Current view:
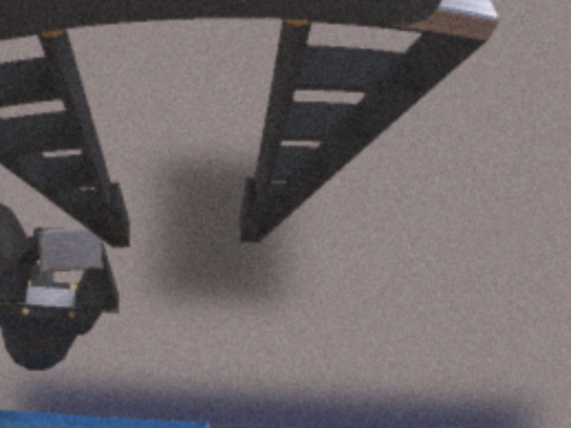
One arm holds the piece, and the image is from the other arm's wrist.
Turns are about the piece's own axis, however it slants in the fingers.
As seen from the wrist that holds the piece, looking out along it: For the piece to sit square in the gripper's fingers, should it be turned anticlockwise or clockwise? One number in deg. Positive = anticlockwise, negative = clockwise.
8

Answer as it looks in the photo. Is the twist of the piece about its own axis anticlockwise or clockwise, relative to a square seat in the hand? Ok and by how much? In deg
8 deg anticlockwise

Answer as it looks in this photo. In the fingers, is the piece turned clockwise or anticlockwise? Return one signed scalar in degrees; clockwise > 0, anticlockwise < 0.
-8
